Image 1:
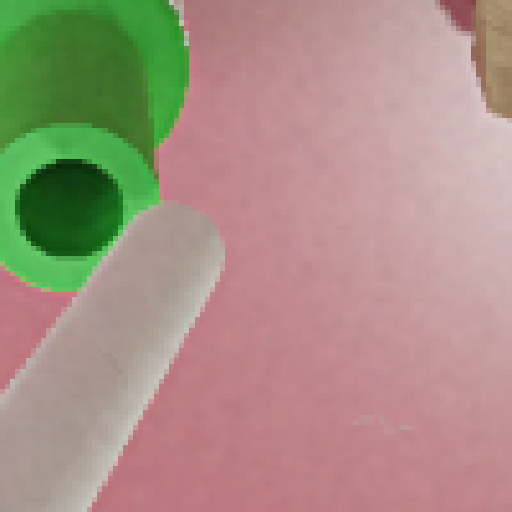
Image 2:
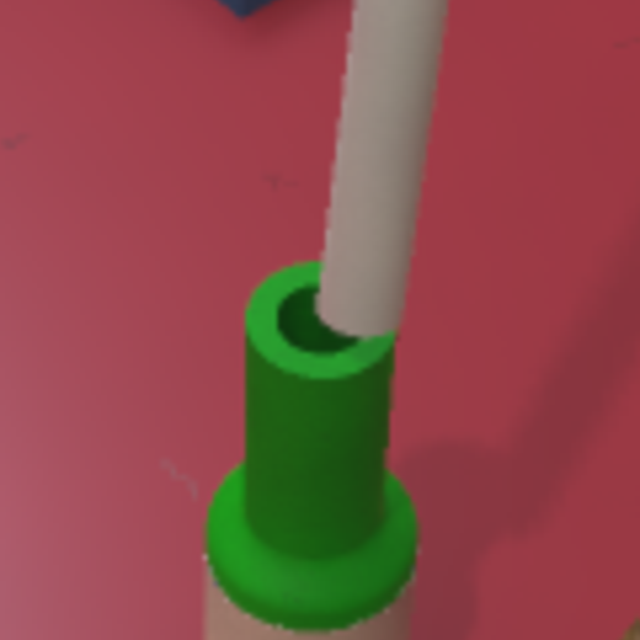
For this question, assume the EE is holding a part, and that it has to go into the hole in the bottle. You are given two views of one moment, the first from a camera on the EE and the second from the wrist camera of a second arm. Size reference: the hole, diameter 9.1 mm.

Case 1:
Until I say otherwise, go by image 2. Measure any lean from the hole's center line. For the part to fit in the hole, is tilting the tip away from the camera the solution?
Yes

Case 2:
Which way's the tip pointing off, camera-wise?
Toward the camera.

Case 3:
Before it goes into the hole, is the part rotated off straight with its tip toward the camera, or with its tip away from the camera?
It's rotated with its tip toward the camera.

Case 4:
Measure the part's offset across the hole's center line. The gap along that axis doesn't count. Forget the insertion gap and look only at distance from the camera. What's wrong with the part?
Too close to the camera.

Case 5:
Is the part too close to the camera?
Yes.

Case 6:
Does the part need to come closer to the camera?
No.

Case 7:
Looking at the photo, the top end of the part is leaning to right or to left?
right

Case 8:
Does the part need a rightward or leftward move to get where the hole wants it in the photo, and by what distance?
Leftward, 3.7 mm

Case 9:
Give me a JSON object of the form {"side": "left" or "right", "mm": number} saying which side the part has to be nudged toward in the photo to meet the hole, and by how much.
{"side": "left", "mm": 3.7}
